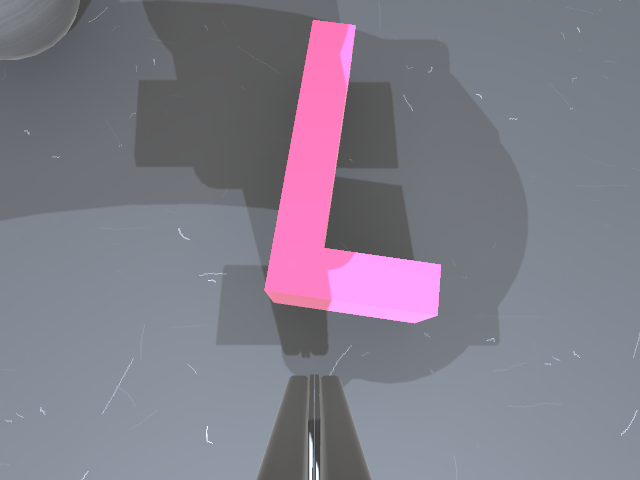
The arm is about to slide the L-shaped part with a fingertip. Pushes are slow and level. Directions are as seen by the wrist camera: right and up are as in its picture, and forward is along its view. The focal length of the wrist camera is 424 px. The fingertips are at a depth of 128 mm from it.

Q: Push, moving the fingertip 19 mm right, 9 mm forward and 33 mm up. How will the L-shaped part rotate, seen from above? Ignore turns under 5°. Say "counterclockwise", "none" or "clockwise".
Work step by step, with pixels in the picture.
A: The push goes from (314, 399) to (374, 288).
In the picture, it goes mostly up.
The center of mass is at (329, 196).
The push's line passes right of the center of mass.
Pushing up, right of the center of mass, turns it counterclockwise.
Answer: counterclockwise

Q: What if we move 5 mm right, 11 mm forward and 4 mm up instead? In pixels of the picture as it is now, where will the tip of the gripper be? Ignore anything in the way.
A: (331, 375)
